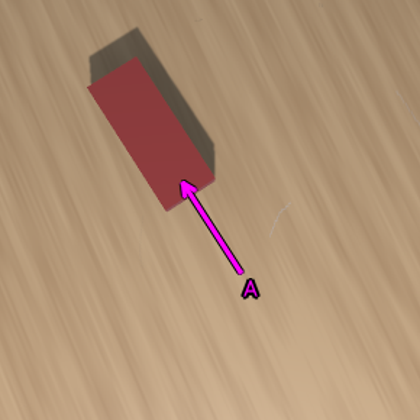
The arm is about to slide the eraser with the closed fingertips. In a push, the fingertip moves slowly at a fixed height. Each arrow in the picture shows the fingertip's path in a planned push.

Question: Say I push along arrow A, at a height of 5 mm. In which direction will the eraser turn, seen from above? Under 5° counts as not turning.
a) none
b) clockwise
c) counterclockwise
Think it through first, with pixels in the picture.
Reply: The push goes from (240, 272) to (183, 183).
In the picture, it goes mostly up.
The center of mass is at (151, 134).
The push's line passes through the center of mass.
Pushing up, through the center of mass, slides it with almost no turn.
Answer: a
